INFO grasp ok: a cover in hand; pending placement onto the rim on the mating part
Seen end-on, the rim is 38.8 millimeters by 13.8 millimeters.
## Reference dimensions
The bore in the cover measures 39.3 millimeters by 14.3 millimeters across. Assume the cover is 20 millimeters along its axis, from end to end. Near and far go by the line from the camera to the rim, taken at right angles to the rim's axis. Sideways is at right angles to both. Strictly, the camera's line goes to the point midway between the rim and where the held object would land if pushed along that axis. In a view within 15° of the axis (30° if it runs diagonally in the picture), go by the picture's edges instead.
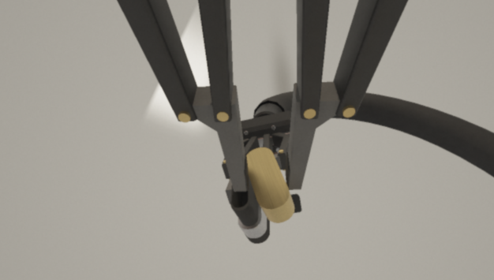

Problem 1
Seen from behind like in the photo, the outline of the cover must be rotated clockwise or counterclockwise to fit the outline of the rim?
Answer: clockwise

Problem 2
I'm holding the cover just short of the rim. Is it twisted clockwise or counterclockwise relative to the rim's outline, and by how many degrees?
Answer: Counterclockwise, 15.4 degrees.

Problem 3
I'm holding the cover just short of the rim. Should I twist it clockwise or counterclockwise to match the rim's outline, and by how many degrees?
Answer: Clockwise, 15.4 degrees.

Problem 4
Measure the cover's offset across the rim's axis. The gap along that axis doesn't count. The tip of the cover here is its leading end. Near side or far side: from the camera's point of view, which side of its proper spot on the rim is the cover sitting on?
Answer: Near side

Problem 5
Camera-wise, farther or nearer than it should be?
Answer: Nearer

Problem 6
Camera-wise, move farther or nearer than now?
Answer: Farther

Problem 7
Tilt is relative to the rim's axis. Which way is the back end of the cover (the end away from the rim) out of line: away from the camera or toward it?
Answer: Toward it

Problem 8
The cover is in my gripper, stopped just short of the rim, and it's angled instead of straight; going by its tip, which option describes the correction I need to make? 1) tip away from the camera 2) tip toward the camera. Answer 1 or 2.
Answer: 2

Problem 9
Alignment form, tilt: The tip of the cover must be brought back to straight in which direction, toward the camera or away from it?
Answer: The tip must be brought back 4.0° toward the camera.

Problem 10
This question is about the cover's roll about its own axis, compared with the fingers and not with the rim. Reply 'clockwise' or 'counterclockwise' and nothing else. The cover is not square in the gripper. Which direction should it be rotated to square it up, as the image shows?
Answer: clockwise

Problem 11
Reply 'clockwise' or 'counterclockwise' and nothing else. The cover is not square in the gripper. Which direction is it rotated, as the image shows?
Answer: counterclockwise

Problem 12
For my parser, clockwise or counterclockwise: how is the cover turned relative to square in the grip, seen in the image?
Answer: counterclockwise

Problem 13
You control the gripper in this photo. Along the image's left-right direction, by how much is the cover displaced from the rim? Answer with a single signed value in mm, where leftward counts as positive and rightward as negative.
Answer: -18.1 mm
